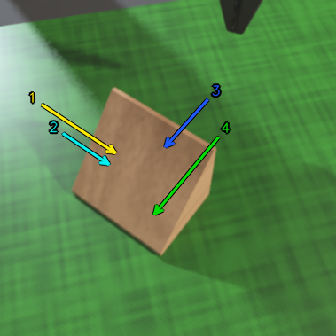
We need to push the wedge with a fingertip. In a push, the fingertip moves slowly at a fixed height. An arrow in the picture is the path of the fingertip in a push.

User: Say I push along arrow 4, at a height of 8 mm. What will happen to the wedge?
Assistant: It slides, and turns clockwise by about 50° (seen from above).
